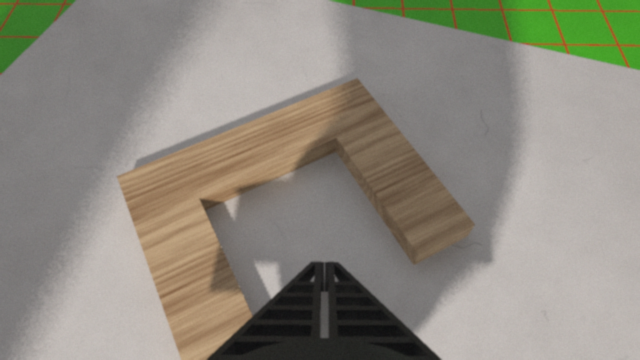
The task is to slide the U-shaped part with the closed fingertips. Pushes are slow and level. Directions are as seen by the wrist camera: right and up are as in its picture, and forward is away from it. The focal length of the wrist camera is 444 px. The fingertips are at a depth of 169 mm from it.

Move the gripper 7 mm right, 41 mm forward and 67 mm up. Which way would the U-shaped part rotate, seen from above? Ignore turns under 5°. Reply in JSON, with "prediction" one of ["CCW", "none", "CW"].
{"prediction": "CCW"}

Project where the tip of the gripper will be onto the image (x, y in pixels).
[338, 108]

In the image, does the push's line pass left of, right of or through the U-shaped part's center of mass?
Right of it

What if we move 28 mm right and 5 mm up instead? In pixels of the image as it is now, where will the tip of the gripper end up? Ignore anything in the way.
[399, 254]

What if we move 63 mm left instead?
[158, 266]

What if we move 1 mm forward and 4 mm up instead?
[324, 255]
